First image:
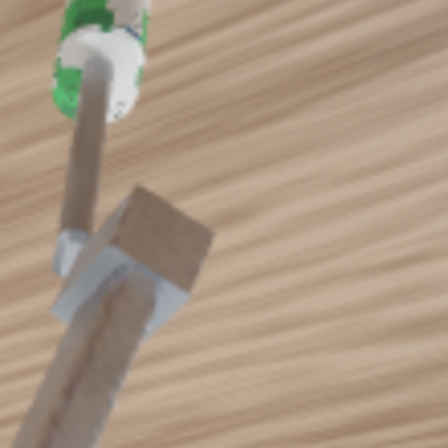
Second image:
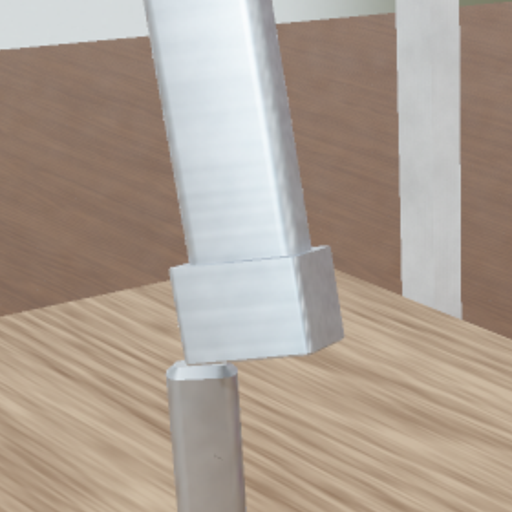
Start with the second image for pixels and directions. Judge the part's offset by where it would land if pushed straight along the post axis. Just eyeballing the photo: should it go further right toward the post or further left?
It should go further left.

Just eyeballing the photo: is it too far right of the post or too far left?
It's too far right.

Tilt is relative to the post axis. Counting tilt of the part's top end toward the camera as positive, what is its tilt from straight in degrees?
-13.3°

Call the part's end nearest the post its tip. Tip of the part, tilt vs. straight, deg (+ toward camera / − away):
13.3°

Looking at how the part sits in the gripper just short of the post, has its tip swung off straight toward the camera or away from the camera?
Its tip has swung 13.3° toward the camera.

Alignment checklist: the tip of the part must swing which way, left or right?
left

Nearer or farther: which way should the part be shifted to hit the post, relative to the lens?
Farther

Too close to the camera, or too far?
Too close.
